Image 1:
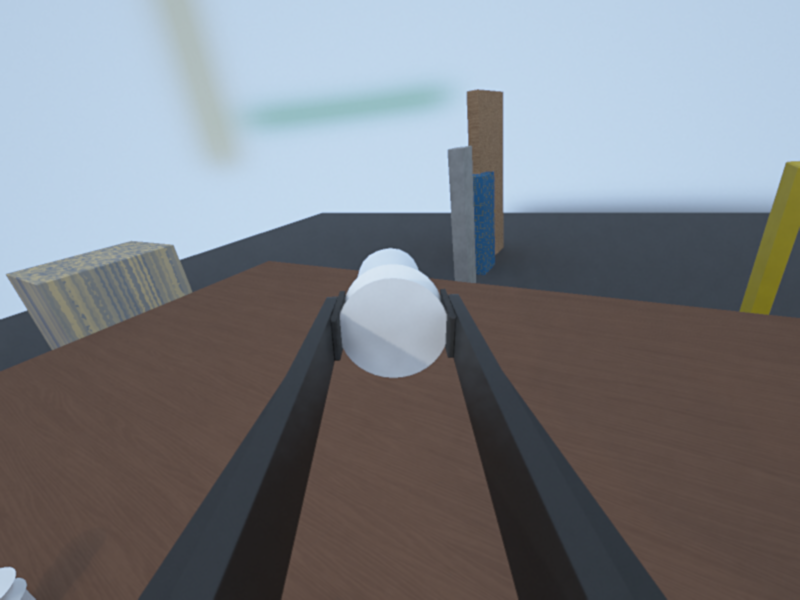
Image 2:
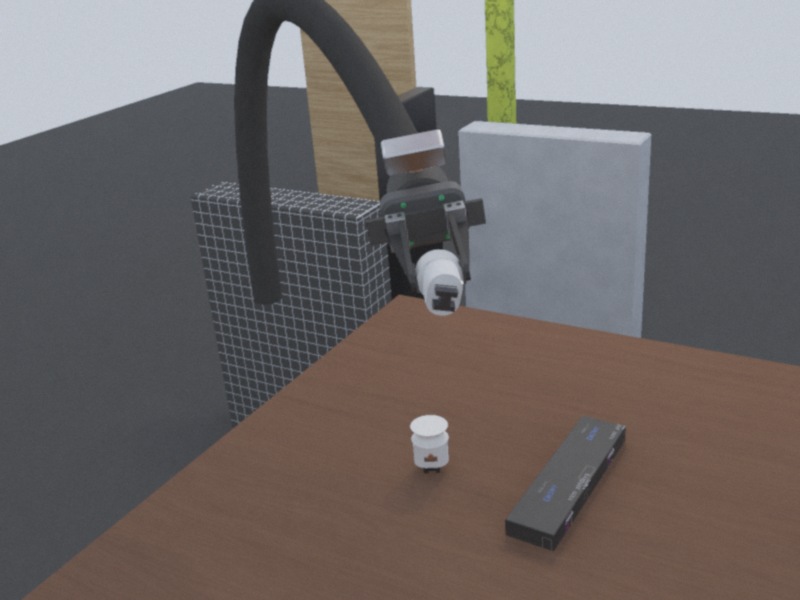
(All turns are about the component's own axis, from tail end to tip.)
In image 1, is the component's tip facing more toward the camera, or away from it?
away
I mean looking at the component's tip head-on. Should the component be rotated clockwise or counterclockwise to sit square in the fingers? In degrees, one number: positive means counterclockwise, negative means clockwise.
18
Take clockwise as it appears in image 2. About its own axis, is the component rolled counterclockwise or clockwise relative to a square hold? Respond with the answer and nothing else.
clockwise
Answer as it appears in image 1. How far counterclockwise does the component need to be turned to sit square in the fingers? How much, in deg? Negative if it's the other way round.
-18
